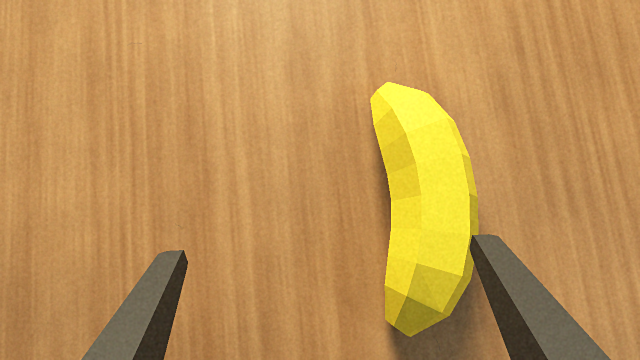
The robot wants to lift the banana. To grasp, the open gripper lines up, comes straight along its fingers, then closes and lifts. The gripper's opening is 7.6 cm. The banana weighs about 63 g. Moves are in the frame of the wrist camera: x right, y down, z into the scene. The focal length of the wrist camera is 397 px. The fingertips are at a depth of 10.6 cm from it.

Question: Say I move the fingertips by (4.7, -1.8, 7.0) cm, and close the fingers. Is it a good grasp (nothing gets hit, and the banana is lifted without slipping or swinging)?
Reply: Yes

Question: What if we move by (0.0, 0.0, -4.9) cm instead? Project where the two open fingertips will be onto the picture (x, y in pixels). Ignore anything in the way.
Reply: (73, 320) and (599, 293)

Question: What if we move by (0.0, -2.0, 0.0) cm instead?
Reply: (185, 180) and (470, 165)

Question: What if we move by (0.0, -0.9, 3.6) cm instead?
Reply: (219, 210) and (432, 199)

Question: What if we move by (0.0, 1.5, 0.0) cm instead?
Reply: (185, 312) and (470, 298)
